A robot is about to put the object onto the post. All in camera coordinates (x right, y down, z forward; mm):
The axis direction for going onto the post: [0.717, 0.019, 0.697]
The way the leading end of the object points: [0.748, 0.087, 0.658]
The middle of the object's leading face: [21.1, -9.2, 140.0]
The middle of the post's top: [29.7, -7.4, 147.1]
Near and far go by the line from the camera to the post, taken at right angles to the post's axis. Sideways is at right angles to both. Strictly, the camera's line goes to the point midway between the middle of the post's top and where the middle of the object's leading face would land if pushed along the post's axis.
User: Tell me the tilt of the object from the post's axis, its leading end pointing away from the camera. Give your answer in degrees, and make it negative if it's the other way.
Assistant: -3
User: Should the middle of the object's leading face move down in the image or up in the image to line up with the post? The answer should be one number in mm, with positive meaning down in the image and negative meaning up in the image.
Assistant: 1
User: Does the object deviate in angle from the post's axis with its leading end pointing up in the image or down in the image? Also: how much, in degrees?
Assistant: down, 4 degrees
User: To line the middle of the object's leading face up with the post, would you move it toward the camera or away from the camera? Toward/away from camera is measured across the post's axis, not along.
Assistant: toward
